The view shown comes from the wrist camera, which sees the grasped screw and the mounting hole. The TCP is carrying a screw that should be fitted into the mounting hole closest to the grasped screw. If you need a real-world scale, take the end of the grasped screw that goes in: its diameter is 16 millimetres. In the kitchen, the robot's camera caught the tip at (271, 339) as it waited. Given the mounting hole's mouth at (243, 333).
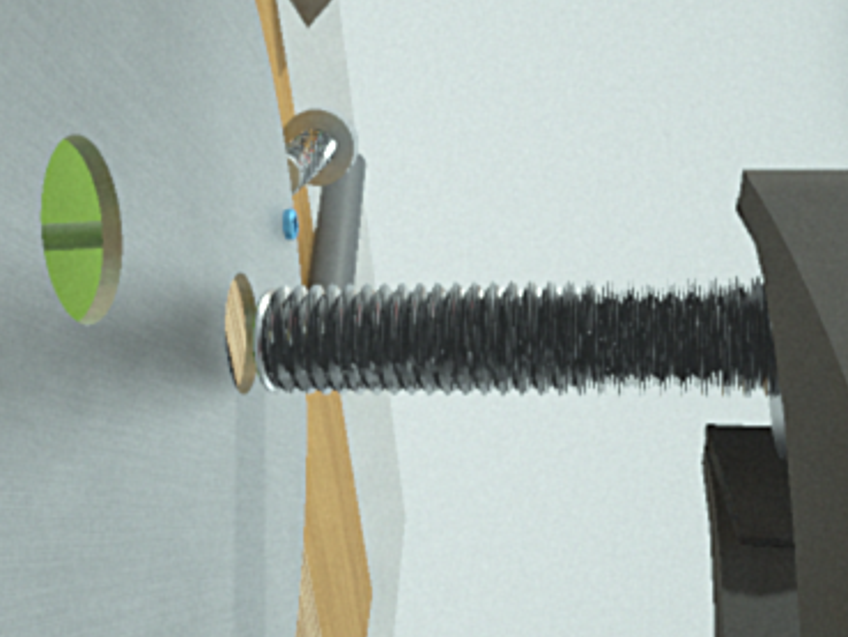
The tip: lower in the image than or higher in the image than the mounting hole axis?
lower
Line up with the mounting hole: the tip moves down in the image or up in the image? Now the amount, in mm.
up, 1.1 mm
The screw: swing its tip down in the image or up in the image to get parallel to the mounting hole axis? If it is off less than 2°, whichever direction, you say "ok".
ok
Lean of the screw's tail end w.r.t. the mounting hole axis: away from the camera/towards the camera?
towards
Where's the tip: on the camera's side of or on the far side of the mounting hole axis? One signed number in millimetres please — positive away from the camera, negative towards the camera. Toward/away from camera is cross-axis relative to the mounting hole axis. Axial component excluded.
3.9
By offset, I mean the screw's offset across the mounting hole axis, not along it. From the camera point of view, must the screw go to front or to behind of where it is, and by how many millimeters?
To front, 3.9 mm
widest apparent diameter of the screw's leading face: 99 px
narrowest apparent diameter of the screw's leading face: 36 px
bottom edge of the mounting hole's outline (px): (245, 394)
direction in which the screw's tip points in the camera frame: [-0.95, 0.02, 0.30]
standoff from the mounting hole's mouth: 3.1 mm
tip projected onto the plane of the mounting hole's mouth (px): (250, 340)
